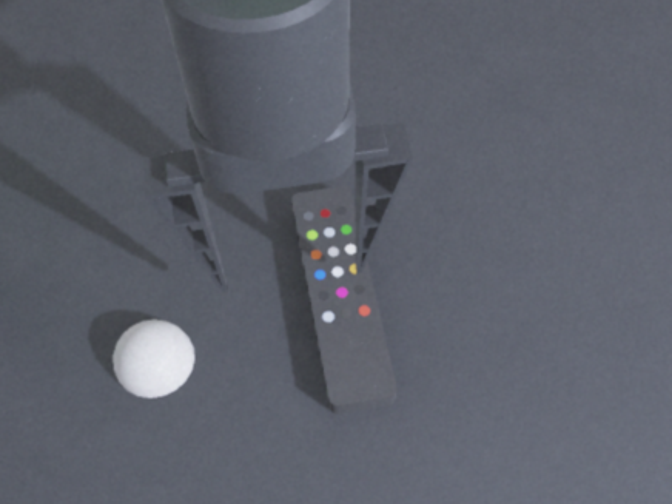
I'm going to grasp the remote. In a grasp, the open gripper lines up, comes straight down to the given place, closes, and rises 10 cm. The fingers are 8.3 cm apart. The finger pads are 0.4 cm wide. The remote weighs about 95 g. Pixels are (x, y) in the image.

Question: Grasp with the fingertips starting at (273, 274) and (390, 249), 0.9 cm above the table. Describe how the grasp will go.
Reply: It's held firmly, and lifts cleanly.
